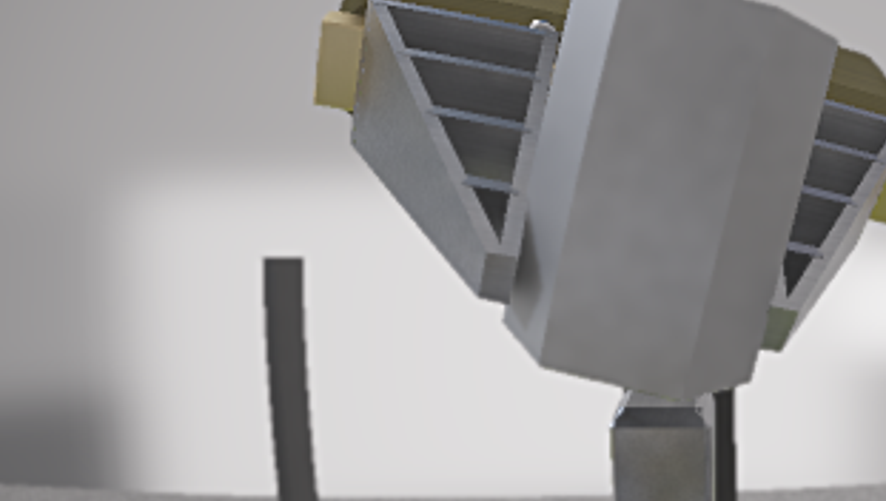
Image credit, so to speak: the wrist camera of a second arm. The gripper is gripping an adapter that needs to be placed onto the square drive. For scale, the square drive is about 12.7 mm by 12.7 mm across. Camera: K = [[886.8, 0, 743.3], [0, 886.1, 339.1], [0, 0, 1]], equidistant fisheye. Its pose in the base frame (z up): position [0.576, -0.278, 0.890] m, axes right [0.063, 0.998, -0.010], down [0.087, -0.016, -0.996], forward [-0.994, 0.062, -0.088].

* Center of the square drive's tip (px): (663, 396)
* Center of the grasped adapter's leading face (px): (624, 354)
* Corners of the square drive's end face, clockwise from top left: (627, 384), (705, 384), (702, 409), (616, 409)
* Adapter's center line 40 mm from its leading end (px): (705, 14)
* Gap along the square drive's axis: 7.9 mm
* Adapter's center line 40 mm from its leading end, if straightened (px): (618, 5)
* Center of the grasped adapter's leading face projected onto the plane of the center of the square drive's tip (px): (627, 418)
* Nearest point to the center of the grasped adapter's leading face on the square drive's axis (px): (661, 336)
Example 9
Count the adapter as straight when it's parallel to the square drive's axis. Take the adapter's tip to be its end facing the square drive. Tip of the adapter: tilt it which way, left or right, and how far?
14° to the right
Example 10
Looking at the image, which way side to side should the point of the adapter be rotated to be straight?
Right
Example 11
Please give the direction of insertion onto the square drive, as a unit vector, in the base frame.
[-0.16, 0.00, -0.99]
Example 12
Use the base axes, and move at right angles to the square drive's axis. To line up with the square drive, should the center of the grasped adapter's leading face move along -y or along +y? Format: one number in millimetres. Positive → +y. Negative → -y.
4.1
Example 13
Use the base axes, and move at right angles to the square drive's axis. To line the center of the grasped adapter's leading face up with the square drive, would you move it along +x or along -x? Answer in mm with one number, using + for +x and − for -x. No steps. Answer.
-8.2
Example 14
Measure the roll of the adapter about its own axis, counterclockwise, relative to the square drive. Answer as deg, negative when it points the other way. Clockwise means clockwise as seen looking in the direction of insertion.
30
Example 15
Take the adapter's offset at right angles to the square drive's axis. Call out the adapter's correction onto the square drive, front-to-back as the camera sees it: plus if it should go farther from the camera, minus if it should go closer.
+8.0 mm
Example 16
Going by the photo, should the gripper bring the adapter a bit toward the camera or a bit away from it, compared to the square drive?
A bit away from the camera, 8.0 mm.
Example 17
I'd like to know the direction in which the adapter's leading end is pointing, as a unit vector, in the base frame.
[-0.15, -0.24, -0.96]
